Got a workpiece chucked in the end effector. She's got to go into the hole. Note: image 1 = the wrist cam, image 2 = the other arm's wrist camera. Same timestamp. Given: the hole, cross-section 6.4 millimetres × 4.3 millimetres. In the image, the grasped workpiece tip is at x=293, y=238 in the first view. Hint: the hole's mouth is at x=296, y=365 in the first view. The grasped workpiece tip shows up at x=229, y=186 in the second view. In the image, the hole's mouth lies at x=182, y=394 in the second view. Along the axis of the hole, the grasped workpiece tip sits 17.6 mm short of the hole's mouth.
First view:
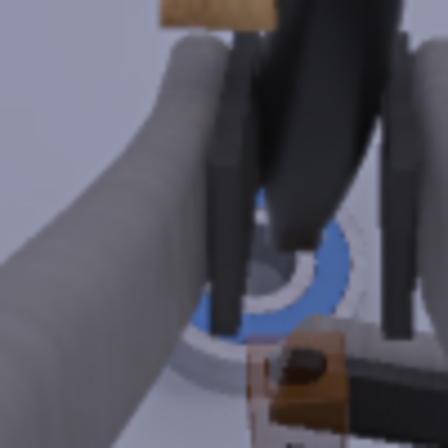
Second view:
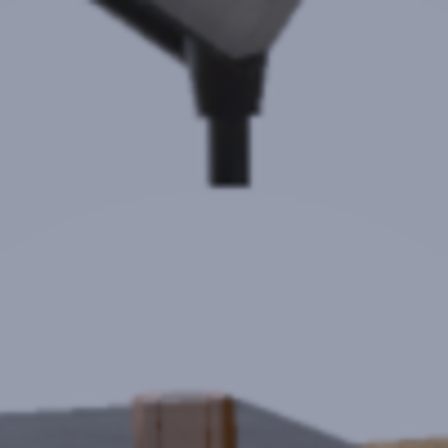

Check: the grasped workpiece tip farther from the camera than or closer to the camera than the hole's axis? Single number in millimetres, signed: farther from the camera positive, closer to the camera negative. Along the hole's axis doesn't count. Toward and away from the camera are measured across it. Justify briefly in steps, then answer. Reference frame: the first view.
The first view: tip at x=293, y=238, hole at x=296, y=365
The second view: tip at x=229, y=186, hole at x=182, y=394
Let g be the gap along the axis, d the offset away from the first view's camera, and s the offset to the right in the first view
s ≈ 0.1 mm
In the first view it looks 12.0 mm out along the axis: 0.45 g + 0.89 d = 12.0
In the second view it looks 17.6 mm out along the axis: 1.0 g - 0.05 s = 17.6
Solving: g = 17.6 mm, d = 4.6 mm
Final answer: 4.6
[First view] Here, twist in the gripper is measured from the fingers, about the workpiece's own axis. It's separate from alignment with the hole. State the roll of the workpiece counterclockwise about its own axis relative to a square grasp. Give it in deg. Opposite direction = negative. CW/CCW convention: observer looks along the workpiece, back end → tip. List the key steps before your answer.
Across its tip, its midline runs from x=264, y=238 to x=322, y=238
Square in the fingers, that would run from x=264, y=236 to x=322, y=240
So it's rolled about 4° counterclockwise
Final answer: 4
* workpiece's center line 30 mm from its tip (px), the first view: x=328, y=50
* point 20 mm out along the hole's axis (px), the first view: x=293, y=267
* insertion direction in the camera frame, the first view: [-0.01, 0.54, 0.84]
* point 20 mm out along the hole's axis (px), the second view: x=175, y=159
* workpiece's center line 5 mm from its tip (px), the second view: x=228, y=126
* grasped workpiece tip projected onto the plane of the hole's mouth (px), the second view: x=234, y=392
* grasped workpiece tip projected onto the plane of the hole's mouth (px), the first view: x=296, y=325
